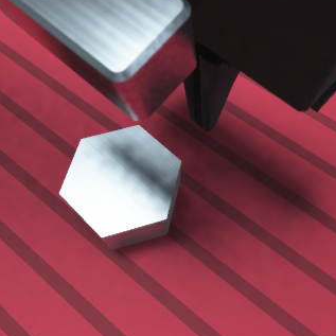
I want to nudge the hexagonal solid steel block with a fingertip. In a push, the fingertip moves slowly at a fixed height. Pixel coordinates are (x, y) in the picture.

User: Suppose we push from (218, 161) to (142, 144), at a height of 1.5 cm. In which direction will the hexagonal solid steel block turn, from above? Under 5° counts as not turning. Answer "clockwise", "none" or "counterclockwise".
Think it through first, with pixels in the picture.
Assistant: In the picture, it goes mostly left.
The center of mass is at (125, 187).
The push's line passes above the center of mass.
Pushing left, above the center of mass, turns it counterclockwise.
Answer: counterclockwise
